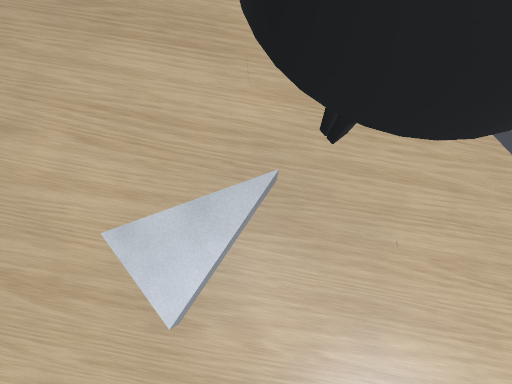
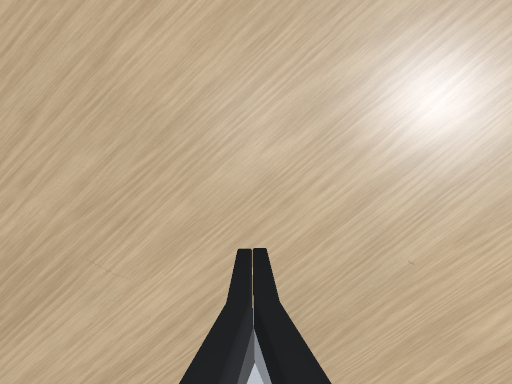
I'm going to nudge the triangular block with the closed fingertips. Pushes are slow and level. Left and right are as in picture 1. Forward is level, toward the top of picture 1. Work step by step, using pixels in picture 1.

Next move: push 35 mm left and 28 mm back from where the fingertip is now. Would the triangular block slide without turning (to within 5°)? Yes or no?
Center of mass: (188, 244)
Path: (333, 130) to (255, 191)
The line of the push goes through the center of mass.
That leaves almost no lever to turn it.
Answer: Yes
